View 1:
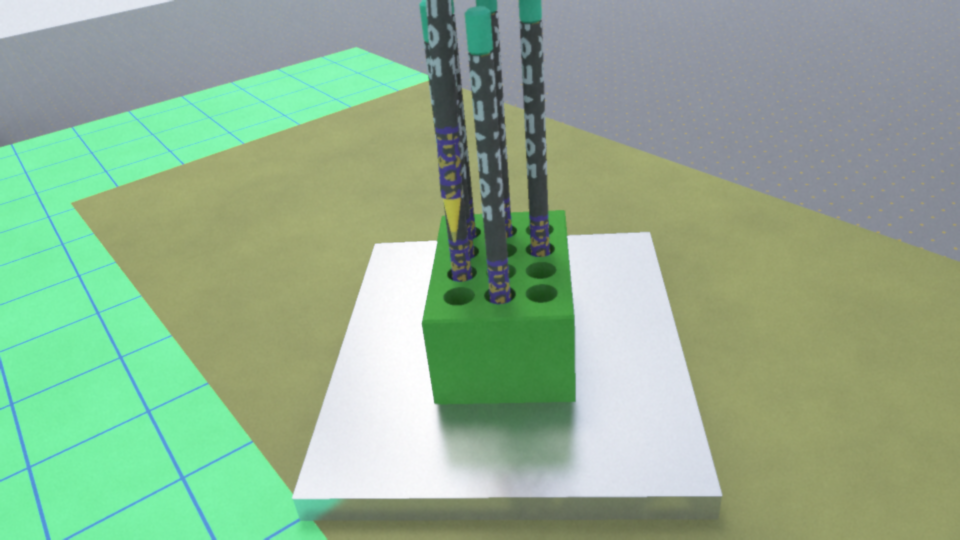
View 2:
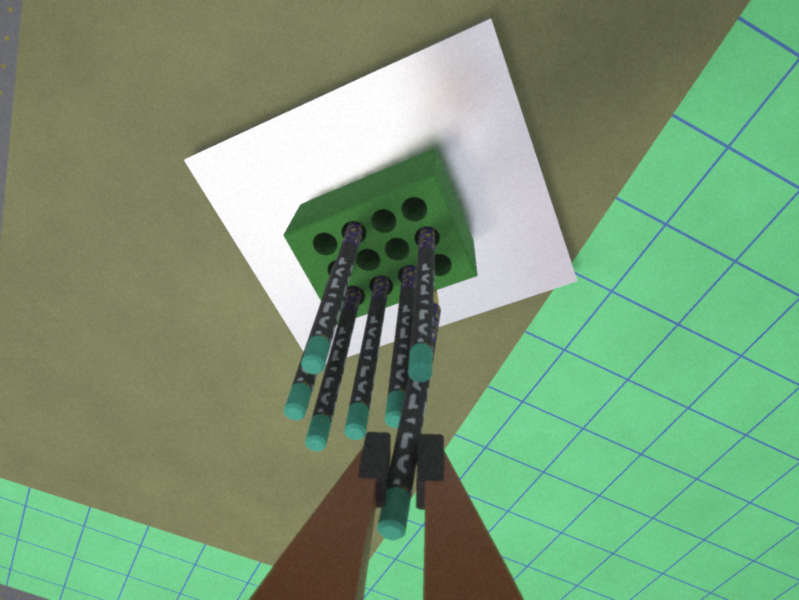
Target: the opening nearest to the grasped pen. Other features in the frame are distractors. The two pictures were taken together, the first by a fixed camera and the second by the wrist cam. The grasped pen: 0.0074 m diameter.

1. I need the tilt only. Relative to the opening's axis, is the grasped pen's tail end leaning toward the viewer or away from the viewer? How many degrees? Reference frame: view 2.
Toward, 0.2°
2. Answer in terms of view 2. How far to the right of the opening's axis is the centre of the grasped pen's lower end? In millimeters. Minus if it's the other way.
-1.4
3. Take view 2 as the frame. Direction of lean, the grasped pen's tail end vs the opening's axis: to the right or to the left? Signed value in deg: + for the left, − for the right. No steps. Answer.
4.7
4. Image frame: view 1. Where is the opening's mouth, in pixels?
[459, 296]
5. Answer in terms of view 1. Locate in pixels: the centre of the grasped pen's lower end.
[454, 241]
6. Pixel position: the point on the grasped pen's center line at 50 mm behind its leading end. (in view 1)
[445, 100]
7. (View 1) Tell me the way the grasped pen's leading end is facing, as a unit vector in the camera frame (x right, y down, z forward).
[0.05, 0.87, 0.49]
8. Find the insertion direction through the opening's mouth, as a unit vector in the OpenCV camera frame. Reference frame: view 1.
[0.09, 0.83, 0.55]
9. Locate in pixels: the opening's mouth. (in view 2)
[439, 265]
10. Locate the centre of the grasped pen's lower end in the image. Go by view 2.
[436, 288]
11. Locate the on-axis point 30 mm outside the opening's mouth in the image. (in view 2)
[439, 297]
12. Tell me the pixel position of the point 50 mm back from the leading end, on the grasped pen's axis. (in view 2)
[423, 356]
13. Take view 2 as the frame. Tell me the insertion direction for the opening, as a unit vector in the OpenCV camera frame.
[0.06, -0.51, 0.86]
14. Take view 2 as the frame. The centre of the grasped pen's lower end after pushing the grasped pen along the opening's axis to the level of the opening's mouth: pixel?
[436, 265]
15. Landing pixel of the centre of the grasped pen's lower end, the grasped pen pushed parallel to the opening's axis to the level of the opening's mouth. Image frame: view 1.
[460, 294]
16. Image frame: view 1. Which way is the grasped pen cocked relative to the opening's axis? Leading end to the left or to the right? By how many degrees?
Left, 2.6°
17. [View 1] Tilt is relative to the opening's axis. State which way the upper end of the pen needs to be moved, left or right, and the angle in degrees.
Left, 2.6 degrees
